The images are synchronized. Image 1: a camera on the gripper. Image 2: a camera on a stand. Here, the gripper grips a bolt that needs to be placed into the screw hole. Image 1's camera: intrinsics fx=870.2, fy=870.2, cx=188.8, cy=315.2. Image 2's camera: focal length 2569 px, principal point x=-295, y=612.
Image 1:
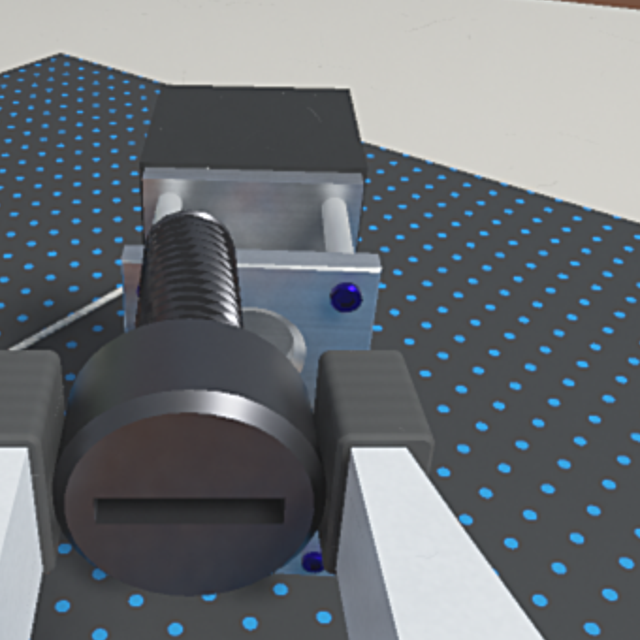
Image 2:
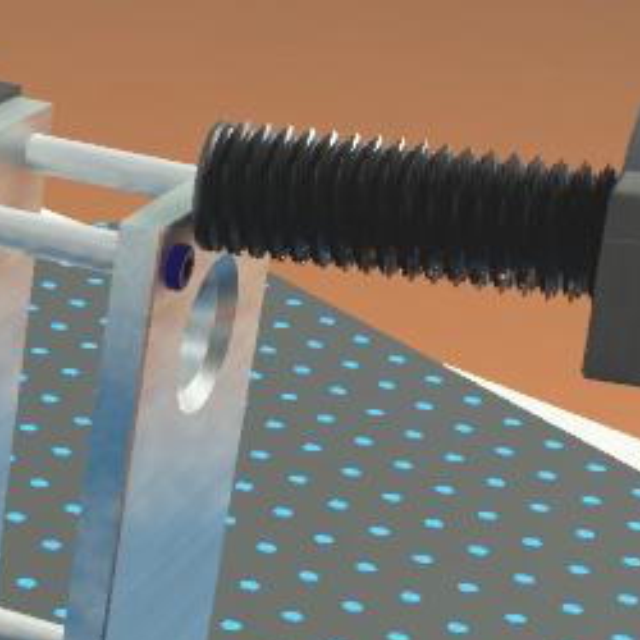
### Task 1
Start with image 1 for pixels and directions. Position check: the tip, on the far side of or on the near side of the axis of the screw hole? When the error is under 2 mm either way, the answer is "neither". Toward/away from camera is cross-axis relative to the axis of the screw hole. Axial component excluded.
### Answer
near side
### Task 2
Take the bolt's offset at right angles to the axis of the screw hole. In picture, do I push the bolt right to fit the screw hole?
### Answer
Yes
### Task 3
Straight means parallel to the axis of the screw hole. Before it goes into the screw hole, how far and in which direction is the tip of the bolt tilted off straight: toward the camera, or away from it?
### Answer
3.3° away from the camera
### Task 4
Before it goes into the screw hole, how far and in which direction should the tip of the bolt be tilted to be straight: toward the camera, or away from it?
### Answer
3.3° toward the camera
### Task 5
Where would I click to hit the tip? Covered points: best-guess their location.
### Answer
x=189, y=250
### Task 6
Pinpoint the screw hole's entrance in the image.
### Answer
x=250, y=353
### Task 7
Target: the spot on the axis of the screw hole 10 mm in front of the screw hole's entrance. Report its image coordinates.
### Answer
x=249, y=388
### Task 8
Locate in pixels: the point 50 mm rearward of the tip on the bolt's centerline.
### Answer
x=189, y=439
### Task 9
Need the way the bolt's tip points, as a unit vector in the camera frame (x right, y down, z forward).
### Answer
[0.00, -0.52, 0.85]
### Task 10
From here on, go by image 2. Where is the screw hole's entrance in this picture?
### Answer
x=208, y=334
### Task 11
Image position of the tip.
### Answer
x=209, y=185
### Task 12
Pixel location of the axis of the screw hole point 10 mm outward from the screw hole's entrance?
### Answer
x=285, y=352
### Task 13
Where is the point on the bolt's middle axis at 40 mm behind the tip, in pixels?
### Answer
x=559, y=230
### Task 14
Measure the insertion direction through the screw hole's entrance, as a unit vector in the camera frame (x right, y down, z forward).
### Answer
[-0.86, -0.27, 0.43]
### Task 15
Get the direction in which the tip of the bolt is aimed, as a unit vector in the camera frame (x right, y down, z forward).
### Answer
[-0.90, -0.19, 0.39]
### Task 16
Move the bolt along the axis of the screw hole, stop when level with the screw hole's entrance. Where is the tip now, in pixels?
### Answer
x=203, y=183
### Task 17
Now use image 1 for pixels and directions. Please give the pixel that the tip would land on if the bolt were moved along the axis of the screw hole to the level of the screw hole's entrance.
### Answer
x=189, y=248
